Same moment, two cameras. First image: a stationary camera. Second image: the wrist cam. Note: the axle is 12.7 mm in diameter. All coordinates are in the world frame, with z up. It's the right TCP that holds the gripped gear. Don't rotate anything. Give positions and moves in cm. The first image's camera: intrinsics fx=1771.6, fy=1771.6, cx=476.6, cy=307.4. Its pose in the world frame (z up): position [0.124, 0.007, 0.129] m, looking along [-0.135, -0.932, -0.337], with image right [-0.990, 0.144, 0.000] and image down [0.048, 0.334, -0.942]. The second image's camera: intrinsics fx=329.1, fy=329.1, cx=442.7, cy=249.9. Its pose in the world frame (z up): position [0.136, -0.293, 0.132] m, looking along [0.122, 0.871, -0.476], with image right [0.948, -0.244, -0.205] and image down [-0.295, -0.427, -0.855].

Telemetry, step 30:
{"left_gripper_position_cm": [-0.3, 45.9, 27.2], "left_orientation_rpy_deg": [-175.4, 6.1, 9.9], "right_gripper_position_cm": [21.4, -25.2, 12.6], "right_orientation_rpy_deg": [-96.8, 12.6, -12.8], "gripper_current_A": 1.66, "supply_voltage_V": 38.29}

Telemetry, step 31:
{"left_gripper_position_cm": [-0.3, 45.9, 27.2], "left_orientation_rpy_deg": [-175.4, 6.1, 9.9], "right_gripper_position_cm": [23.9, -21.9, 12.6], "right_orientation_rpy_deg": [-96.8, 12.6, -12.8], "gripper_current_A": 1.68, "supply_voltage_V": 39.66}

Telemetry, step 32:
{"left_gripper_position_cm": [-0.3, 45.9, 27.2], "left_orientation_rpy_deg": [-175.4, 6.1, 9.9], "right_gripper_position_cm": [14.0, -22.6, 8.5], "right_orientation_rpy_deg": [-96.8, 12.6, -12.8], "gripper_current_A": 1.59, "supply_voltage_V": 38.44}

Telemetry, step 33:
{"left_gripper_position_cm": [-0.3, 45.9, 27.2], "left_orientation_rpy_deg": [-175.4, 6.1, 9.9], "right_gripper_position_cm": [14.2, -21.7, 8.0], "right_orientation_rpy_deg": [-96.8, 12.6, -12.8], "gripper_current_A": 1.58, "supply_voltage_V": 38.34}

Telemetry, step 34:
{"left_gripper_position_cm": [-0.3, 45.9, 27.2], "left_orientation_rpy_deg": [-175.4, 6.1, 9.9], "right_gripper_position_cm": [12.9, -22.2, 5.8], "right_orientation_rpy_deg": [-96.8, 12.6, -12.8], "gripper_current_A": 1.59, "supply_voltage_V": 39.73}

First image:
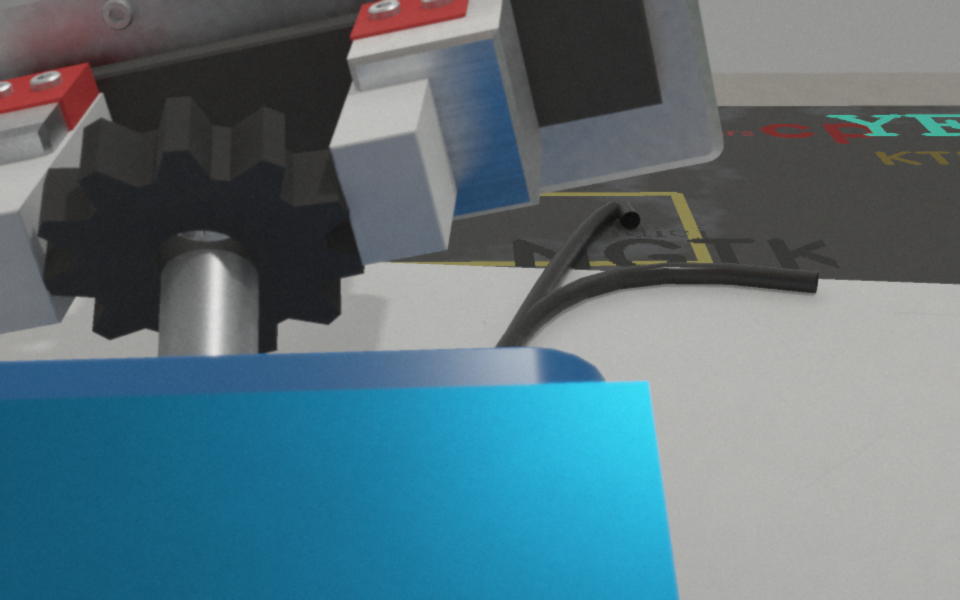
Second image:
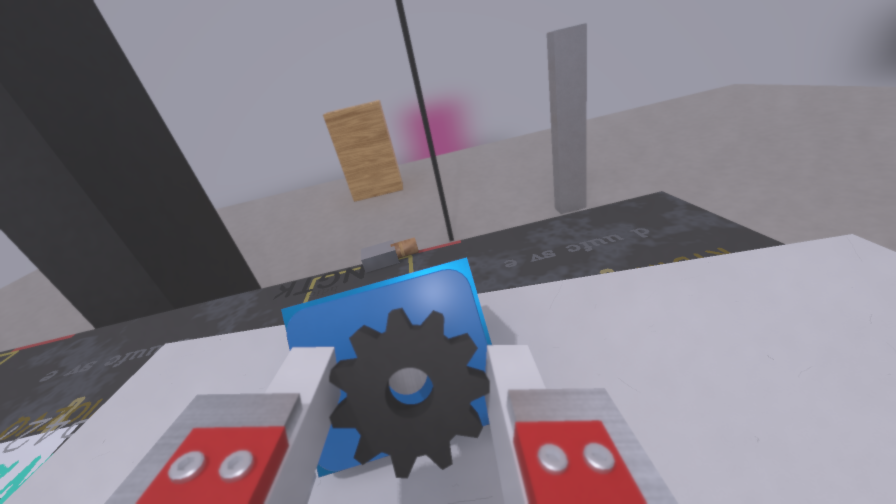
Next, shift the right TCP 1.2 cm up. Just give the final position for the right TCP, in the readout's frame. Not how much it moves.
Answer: [12.9, -22.2, 7.0]
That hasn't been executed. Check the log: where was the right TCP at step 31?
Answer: [23.9, -21.9, 12.6]
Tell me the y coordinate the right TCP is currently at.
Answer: -22.2
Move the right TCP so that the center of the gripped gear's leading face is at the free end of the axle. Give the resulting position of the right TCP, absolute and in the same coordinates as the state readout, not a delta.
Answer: [12.8, -21.8, 5.7]
